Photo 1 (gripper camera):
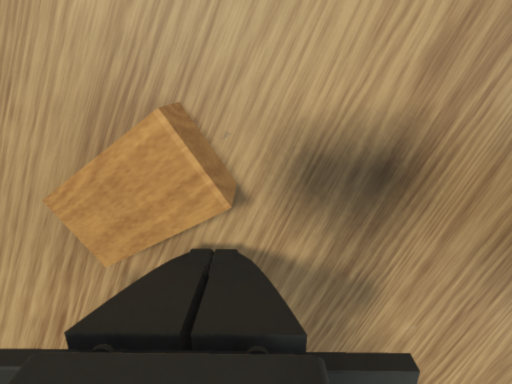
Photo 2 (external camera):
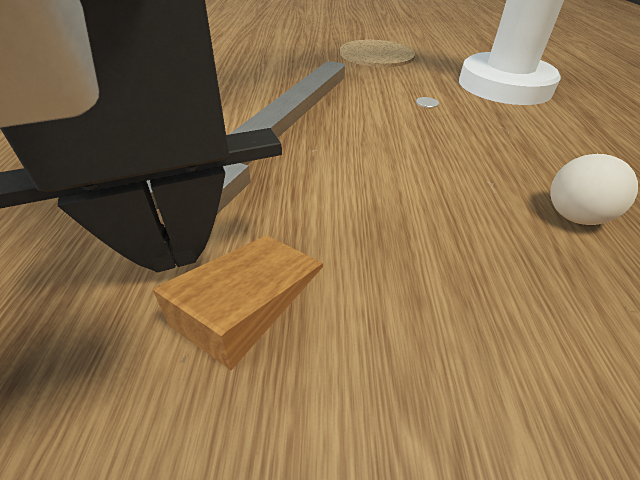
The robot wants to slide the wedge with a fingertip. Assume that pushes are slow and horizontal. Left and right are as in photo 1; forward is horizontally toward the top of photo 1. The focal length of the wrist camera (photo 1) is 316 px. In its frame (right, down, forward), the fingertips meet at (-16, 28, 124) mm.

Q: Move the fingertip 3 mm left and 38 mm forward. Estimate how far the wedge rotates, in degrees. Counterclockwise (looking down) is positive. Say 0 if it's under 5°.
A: 30
